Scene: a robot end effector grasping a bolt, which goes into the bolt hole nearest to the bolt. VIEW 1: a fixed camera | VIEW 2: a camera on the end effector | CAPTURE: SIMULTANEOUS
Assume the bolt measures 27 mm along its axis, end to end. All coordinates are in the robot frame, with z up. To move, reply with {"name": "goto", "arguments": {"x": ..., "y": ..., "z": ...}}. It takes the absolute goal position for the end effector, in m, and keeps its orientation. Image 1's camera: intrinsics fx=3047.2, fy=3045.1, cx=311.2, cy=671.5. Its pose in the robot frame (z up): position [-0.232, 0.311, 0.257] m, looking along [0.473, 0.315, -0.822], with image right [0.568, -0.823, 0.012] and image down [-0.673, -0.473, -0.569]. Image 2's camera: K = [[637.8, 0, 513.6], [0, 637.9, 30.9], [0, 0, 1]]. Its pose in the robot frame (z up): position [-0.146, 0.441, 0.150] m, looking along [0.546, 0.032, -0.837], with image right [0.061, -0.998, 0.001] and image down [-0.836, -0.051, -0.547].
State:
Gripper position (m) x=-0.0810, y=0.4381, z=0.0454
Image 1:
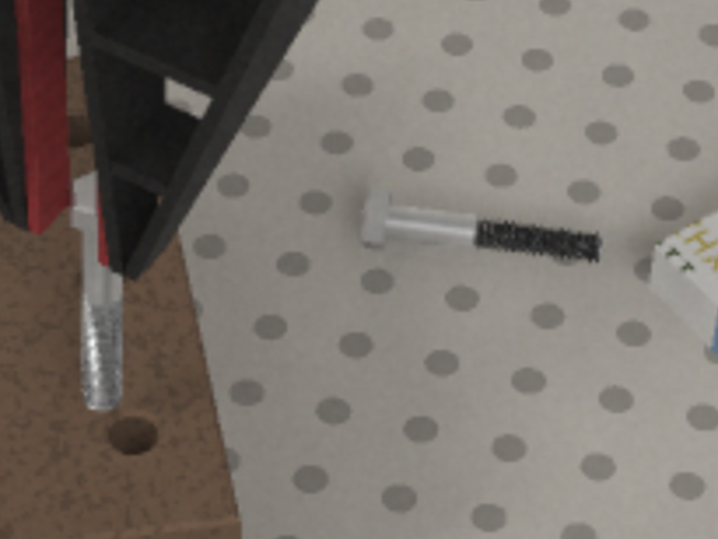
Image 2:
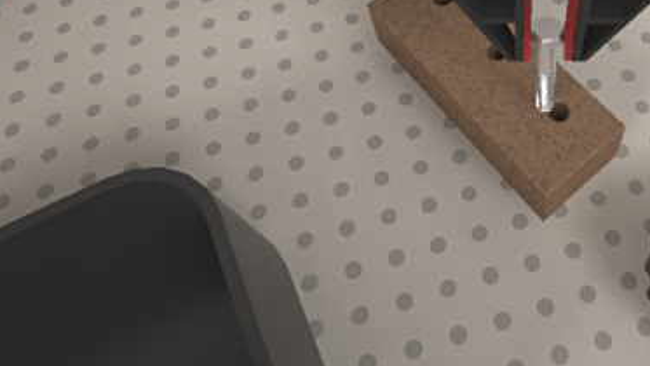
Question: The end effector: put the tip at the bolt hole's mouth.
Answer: {"name": "goto", "arguments": {"x": -0.0807, "y": 0.4347, "z": 0.0422}}
